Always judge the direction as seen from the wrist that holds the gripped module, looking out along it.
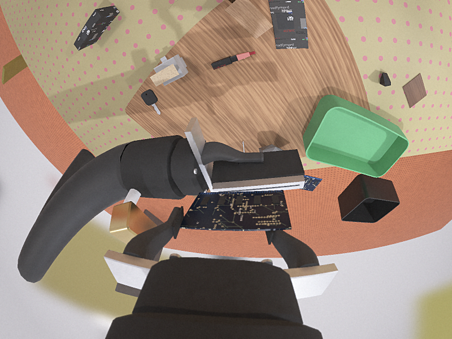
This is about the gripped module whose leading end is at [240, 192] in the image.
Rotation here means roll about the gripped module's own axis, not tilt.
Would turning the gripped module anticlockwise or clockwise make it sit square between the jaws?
clockwise
